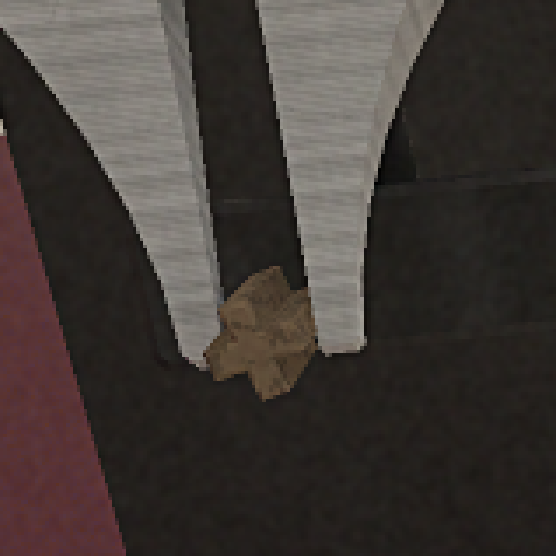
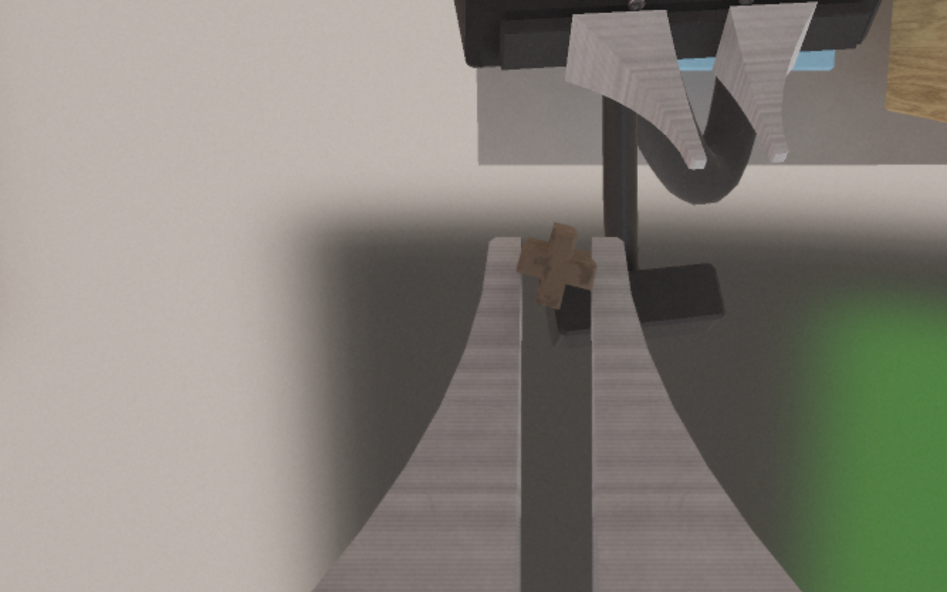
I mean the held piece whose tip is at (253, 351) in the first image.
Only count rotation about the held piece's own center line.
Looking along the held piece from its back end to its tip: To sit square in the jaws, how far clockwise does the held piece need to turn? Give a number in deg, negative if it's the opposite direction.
-14
